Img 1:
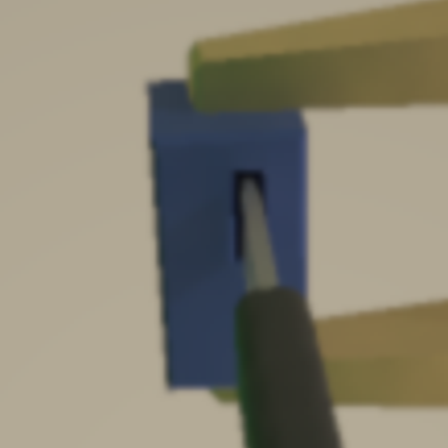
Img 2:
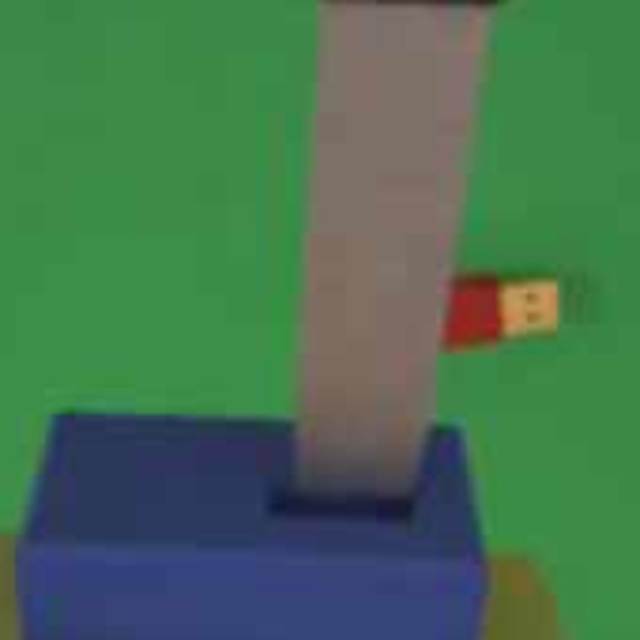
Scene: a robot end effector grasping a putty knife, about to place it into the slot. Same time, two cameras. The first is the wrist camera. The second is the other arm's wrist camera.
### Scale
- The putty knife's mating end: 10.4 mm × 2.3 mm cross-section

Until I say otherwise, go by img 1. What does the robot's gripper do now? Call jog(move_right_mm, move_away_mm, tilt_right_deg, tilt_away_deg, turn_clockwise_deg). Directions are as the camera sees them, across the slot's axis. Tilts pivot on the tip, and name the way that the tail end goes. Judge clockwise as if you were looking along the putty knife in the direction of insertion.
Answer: jog(0.0, 0.6, 0, 0, 0)
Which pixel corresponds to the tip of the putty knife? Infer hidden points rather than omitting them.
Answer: (249, 216)
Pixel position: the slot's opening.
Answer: (249, 216)
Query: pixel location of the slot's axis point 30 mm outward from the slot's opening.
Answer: (266, 313)
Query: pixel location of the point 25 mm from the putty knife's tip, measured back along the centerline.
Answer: (262, 294)
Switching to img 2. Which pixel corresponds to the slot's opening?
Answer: (344, 501)
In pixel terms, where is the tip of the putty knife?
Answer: (352, 488)
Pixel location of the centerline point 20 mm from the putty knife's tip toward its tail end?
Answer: (377, 262)
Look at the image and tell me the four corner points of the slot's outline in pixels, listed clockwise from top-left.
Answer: (269, 482), (418, 488), (422, 520), (268, 513)
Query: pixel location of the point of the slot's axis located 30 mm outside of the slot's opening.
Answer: (380, 142)
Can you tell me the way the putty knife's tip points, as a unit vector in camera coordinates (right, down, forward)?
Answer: [-0.02, 0.77, 0.64]
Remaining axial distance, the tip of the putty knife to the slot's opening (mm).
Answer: 1.3 mm
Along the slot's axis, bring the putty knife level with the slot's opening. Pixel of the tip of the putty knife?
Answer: (351, 500)
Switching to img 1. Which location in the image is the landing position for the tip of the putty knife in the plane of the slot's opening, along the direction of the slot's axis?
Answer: (248, 212)
